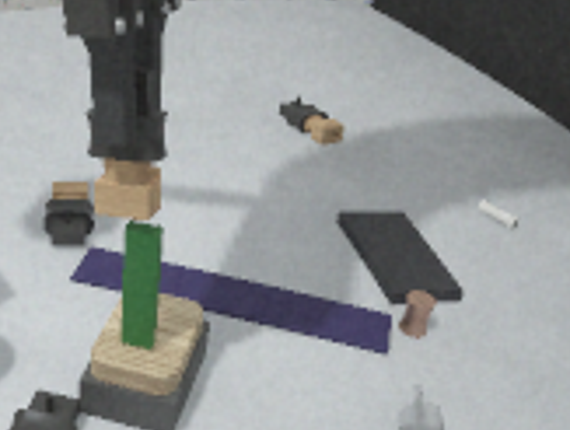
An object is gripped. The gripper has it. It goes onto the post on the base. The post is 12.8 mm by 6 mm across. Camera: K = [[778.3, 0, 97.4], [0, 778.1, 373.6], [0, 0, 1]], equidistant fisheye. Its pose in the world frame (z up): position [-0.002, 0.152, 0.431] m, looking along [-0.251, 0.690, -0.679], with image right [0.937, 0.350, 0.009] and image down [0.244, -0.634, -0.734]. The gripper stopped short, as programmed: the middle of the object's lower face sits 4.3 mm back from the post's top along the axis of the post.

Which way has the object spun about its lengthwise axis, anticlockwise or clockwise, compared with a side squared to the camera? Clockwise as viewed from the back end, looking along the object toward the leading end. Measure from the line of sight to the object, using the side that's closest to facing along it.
clockwise

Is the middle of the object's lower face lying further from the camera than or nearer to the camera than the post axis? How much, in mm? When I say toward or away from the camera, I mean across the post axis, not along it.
Unclear from this view: somewhere between 6 mm nearer and 4 mm further. I'd look again from closer, or from another side.

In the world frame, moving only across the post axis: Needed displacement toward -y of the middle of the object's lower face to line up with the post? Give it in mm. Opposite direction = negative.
0

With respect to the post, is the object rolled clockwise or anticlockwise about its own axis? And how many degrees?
Hard to tell from this view: somewhere between 23 degrees clockwise and 4 degrees anticlockwise. A closer look or another angle would help.

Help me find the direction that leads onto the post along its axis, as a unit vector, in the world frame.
[0.00, 0.00, -1.00]

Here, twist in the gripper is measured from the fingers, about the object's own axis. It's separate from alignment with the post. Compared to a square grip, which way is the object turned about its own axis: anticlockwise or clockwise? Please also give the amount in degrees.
Unclear from this view: probably between 23 degrees clockwise and 4 degrees anticlockwise. I'd look again from closer, or from another side.

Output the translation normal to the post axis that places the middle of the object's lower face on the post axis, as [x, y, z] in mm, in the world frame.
[6.2, -0.3, 0.0]

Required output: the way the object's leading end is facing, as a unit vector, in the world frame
[0.09, -0.11, -0.99]

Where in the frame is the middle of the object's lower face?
[128, 211]

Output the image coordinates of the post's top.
[144, 225]

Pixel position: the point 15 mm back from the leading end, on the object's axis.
[127, 171]

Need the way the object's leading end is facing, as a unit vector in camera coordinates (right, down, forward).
[0.04, 0.82, 0.57]

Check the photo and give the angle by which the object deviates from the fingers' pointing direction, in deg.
1

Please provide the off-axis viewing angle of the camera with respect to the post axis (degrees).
58

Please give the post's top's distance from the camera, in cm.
27.8 cm

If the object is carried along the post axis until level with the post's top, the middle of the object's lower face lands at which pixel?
[128, 221]
